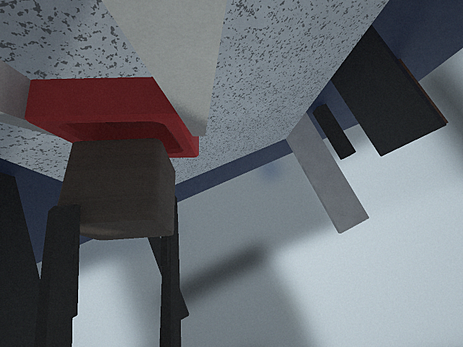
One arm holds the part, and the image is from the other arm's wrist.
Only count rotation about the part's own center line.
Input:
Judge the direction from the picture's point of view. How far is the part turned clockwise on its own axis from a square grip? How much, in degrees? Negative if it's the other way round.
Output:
29
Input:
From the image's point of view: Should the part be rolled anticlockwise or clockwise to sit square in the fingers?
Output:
anticlockwise
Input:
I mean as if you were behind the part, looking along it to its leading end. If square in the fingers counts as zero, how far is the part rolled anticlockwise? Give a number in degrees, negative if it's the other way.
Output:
-29
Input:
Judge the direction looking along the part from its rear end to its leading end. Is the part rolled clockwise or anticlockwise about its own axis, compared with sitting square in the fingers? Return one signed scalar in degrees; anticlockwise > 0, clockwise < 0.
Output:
-29
